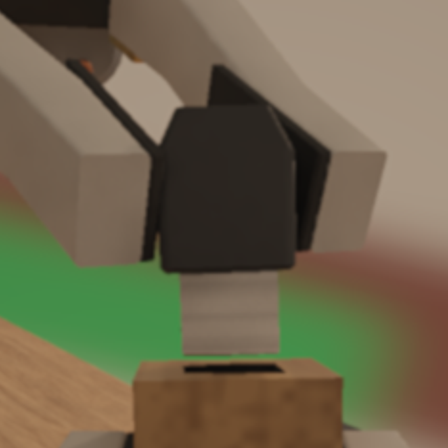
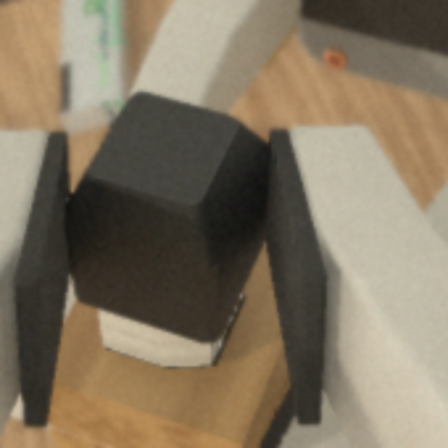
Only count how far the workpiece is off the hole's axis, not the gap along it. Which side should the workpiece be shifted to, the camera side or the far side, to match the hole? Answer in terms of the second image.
The far side, 2 mm.
